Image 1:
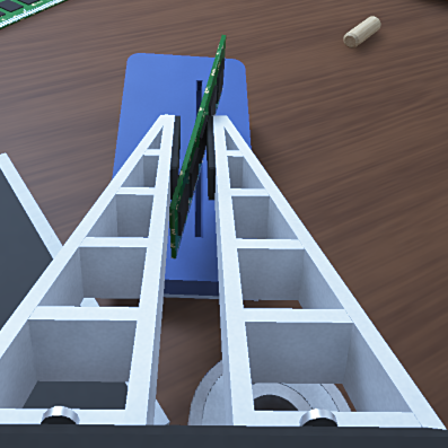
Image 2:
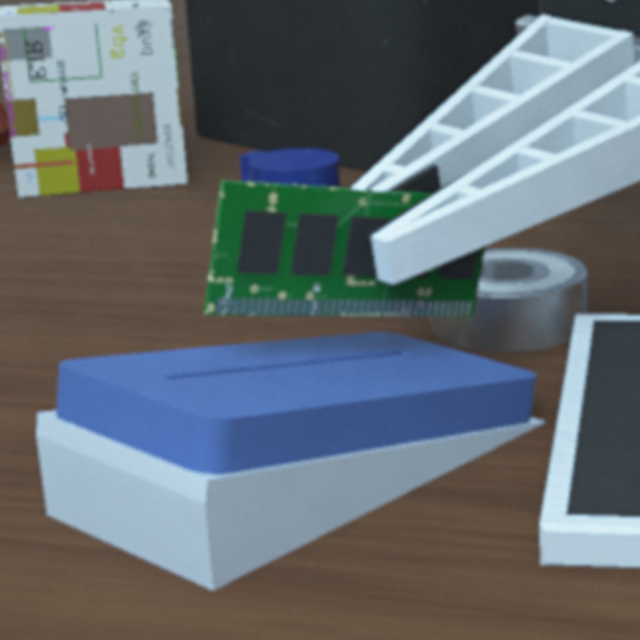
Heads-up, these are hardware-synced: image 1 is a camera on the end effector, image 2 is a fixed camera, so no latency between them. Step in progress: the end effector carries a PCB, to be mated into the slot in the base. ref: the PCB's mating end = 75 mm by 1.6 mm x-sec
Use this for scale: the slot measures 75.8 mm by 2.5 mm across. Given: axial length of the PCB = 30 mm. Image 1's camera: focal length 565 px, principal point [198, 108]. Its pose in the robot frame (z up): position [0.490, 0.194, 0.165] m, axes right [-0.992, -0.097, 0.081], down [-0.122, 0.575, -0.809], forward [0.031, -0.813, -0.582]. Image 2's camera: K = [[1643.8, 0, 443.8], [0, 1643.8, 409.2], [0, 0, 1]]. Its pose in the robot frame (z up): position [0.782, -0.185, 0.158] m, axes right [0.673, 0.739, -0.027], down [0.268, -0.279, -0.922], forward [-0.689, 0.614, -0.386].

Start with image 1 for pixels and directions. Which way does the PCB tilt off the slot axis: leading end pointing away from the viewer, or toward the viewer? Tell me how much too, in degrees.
1° away

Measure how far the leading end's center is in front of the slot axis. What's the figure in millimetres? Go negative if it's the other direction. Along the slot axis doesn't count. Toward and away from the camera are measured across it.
15

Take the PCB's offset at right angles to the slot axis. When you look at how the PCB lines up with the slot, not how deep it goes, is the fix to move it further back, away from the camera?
Yes

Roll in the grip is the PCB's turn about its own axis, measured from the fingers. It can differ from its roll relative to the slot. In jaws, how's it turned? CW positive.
+13°

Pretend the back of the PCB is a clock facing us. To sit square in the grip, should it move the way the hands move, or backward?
It should move backward, 13°.

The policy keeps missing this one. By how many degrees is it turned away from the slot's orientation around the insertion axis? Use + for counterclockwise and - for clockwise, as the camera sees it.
-13°

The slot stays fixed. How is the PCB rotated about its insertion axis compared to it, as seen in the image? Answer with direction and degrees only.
clockwise 13 degrees

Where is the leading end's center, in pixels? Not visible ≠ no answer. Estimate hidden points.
[199, 165]

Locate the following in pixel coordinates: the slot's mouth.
[199, 150]

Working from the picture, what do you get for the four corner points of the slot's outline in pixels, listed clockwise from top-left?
[196, 81], [202, 82], [202, 235], [195, 234]

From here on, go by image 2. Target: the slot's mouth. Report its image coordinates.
[294, 363]

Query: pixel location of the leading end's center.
[345, 315]

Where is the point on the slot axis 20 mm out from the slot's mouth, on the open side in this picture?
[302, 278]

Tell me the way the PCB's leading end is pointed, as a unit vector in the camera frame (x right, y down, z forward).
[-0.17, 0.95, 0.27]

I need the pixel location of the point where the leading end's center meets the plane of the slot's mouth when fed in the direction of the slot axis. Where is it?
[341, 359]

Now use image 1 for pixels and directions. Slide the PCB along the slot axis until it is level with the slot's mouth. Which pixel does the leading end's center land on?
[197, 181]
